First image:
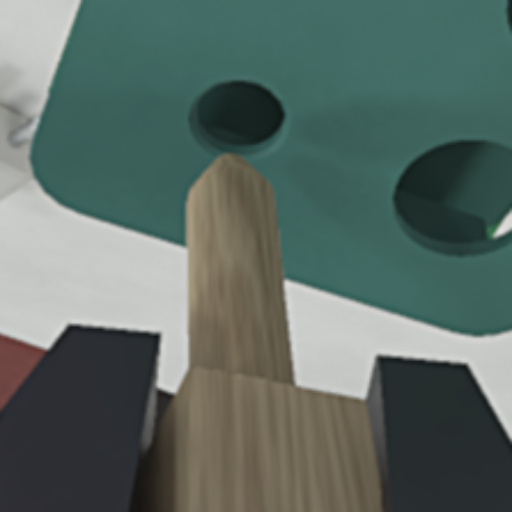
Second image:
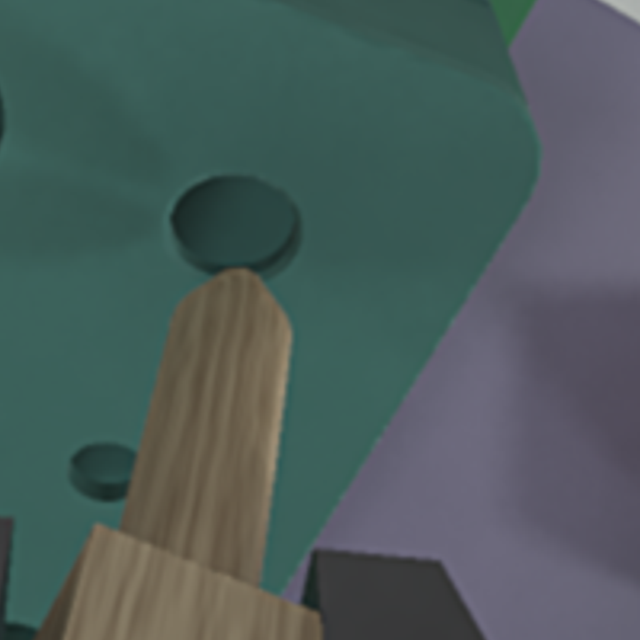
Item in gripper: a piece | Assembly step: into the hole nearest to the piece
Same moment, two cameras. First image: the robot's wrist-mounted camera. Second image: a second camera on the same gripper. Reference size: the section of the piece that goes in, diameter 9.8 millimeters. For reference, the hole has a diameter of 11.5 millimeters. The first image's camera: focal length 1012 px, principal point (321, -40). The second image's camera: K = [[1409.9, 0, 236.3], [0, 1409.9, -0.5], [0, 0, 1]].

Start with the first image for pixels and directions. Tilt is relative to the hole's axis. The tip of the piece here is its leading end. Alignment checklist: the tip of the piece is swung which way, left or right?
left
